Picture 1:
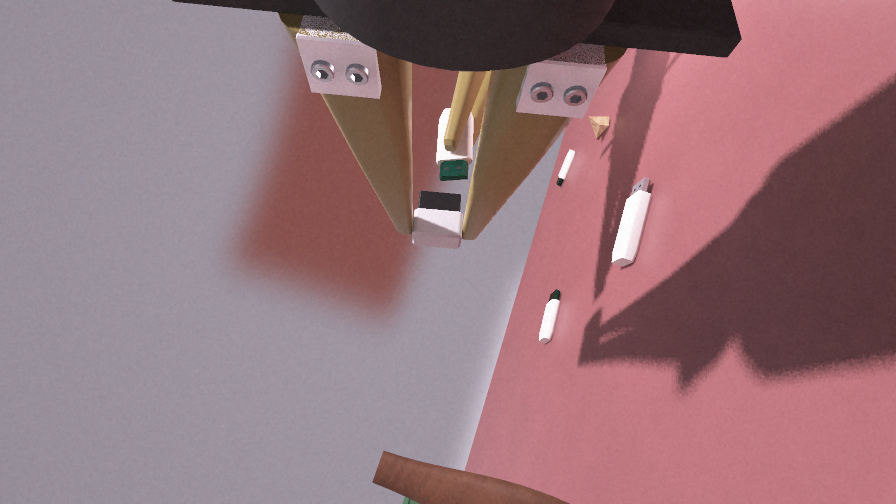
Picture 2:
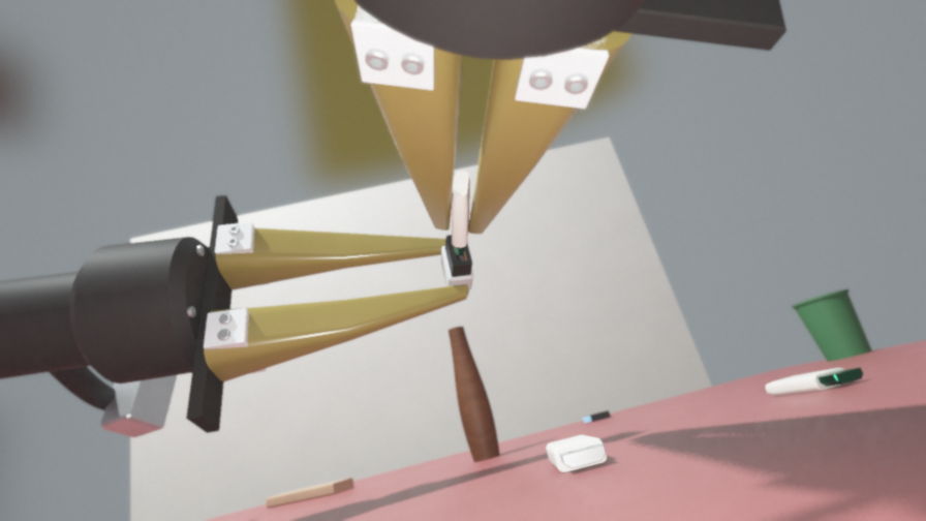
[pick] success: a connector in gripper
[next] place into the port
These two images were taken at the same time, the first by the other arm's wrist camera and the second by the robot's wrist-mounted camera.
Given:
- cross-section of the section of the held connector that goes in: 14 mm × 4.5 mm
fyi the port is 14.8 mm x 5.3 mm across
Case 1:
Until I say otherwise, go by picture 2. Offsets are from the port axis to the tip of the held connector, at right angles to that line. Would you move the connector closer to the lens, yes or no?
No
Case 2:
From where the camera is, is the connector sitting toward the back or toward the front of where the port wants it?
front
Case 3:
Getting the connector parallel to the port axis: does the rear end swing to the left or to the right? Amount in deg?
right, 4 degrees
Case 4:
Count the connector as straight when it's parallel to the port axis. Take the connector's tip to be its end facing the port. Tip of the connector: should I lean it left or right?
Left.
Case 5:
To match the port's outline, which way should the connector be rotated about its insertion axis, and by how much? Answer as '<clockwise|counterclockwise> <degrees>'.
counterclockwise 16
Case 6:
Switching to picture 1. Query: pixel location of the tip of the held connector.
(453, 178)
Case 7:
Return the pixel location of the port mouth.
(440, 198)
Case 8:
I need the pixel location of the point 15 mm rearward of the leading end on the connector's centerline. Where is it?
(454, 152)
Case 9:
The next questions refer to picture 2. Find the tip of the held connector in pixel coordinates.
(460, 244)
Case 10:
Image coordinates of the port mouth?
(459, 249)
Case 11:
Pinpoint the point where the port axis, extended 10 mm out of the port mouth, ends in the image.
(460, 237)
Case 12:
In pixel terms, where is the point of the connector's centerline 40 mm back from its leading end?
(461, 185)
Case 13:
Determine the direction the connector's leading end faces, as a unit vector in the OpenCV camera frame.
[-0.01, 0.59, 0.81]
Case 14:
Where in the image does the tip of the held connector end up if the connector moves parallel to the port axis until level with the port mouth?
(458, 258)
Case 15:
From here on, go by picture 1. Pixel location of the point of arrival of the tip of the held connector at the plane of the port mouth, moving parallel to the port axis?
(451, 197)
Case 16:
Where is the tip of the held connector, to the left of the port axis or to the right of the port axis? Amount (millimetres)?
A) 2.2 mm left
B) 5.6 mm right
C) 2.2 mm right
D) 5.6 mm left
B
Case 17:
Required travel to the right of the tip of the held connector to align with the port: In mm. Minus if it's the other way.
-5.6
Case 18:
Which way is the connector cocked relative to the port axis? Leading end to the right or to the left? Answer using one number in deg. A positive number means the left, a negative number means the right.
-1
